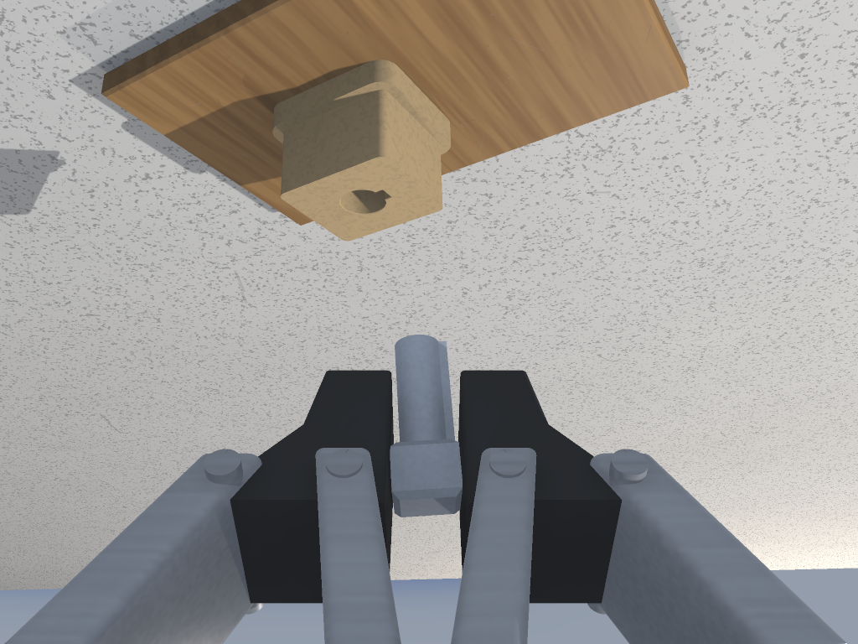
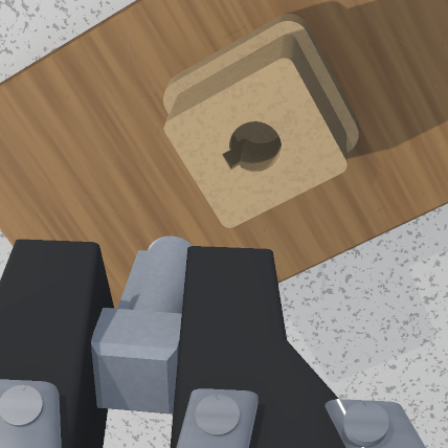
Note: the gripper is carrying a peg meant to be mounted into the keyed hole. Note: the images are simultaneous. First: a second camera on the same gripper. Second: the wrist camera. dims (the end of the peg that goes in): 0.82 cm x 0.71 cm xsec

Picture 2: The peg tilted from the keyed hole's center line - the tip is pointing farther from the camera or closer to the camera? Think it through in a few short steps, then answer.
If it were straight, the peg would be seen about 27° from end-on
It's seen about 35° from end-on
Its rear end leans 35 - 27 = 8° farther from the camera, so its tip points closer to the camera
Final answer: closer
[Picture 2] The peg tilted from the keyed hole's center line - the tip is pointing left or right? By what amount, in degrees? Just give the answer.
right, 1°
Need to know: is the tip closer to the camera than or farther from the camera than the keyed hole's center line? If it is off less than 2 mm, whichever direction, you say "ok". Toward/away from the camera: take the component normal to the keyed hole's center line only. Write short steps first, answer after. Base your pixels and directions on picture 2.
Picture 2: tip at (172, 258), keyed hole at (255, 147)
Picture 1: tip at (416, 345), keyed hole at (363, 202)
Let g be the gap along the axis, d the offset away from picture 2's camera, and s the offset to the right in picture 2
s ≈ -7.8 mm
In picture 2 it looks 16.3 mm out along the axis: 0.35 g + 0.93 d + 0.06 s = 16.3
In picture 1 it looks 22.3 mm out along the axis: 0.85 g - 0.52 d - 0.07 s = 22.3
Solving: g = 29.8 mm, d = 6.8 mm
Final answer: farther
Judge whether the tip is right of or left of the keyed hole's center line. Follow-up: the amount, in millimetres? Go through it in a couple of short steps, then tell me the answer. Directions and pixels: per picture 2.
Tip at (172, 258), keyed hole at (255, 147)
Gap along the axis ≈ 29.7 mm
Pushed straight in, it lands at (197, 175)
Its miss has a component of 49.6 px left
Scale that way ≈ 6.4 px/mm
Offset = 49.6 / 6.4 = 7.8 mm
Final answer: left, 7.8 mm
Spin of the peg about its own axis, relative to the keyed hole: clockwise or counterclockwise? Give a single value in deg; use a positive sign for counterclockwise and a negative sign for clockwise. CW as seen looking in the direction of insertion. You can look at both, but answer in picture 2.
-31
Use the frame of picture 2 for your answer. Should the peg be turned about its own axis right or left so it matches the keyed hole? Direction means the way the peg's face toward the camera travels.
left
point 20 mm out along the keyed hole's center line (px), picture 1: (362, 304)
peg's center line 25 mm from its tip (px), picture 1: (427, 498)
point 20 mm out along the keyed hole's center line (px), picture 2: (246, 197)
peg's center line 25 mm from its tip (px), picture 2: (136, 377)
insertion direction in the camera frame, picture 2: [0.09, -0.53, 0.84]
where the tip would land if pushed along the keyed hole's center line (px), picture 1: (413, 185)
